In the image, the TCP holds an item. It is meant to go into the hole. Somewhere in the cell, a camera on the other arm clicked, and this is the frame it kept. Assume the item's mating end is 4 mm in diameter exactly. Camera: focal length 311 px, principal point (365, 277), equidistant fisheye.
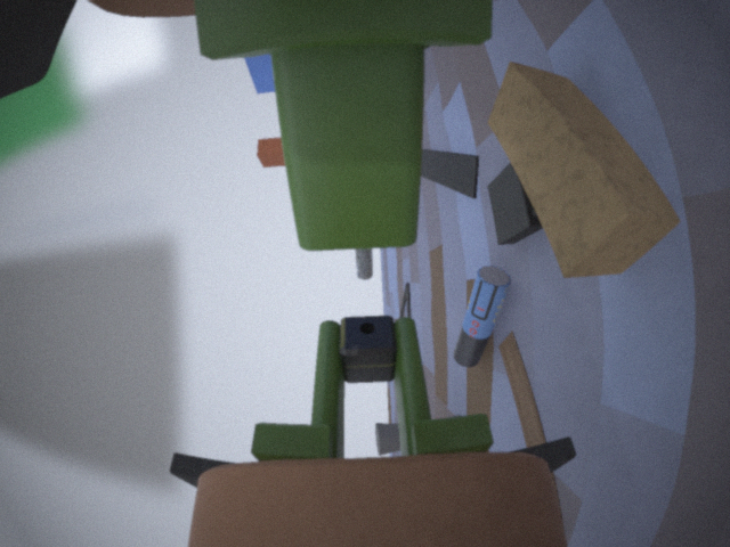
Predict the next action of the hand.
It's lined up and straight, so guide it straight in.

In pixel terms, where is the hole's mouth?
(367, 328)

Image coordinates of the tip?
(364, 275)

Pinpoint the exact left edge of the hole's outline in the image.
(359, 328)

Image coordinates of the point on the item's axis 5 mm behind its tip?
(364, 258)

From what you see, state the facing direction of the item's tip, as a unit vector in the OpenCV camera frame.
[0.03, 0.76, 0.65]

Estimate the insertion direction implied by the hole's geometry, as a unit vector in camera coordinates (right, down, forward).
[0.03, 0.76, 0.65]

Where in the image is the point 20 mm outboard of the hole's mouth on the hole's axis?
(364, 273)

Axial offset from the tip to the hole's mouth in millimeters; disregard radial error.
19.2 mm

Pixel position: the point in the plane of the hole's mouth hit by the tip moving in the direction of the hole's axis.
(367, 327)
